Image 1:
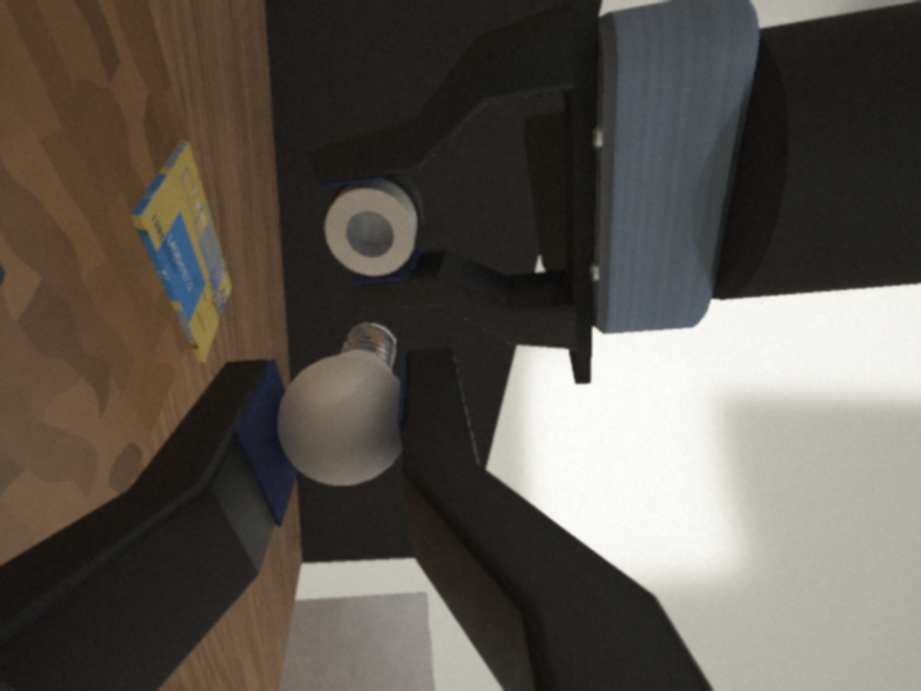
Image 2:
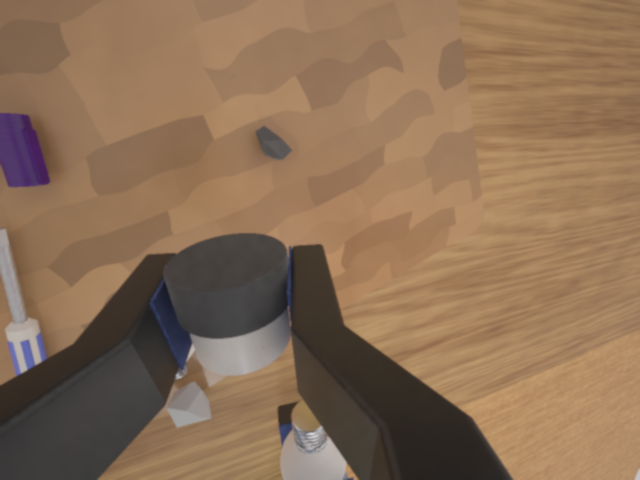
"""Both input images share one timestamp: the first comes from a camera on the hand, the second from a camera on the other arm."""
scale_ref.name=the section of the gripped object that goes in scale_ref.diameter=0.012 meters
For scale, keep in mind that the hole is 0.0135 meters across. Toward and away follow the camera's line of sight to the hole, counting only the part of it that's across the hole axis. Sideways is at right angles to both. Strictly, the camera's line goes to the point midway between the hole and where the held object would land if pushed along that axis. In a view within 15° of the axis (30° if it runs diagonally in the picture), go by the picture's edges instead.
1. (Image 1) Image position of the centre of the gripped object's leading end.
(372, 342)
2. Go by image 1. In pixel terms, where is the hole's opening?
(370, 234)
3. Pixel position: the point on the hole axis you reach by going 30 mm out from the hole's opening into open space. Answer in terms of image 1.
(351, 279)
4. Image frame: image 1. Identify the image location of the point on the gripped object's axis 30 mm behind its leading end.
(342, 432)
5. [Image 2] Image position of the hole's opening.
(245, 338)
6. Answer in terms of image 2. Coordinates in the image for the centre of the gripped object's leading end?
(309, 414)
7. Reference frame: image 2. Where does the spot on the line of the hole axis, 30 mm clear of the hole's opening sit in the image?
(260, 409)
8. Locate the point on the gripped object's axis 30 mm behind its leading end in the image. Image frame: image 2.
(313, 463)
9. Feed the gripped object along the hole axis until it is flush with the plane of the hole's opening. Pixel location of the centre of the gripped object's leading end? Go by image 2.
(301, 336)
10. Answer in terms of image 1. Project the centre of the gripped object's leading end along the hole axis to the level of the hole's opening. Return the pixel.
(387, 283)
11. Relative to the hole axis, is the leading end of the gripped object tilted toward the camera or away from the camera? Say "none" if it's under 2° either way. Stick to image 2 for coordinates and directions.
Toward
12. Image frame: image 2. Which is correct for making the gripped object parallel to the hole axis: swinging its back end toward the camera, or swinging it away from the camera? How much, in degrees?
Toward, 2.6°
